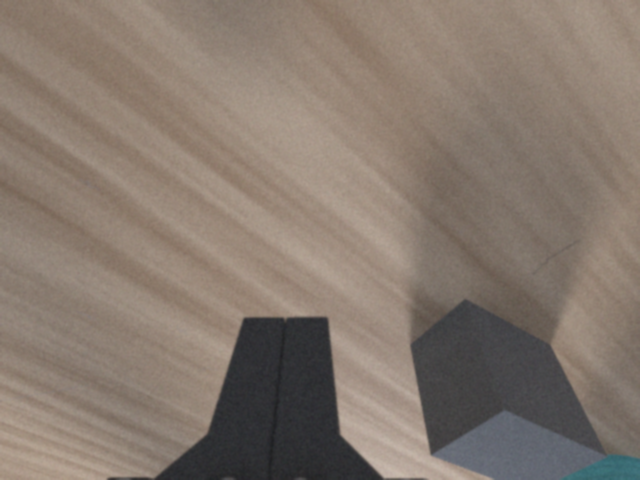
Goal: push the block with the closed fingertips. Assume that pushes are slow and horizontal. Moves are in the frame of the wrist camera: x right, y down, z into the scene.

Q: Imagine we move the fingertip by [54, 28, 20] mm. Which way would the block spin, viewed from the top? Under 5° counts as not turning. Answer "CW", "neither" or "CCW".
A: neither

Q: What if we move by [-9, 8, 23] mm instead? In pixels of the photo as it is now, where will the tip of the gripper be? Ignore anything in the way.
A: [261, 346]
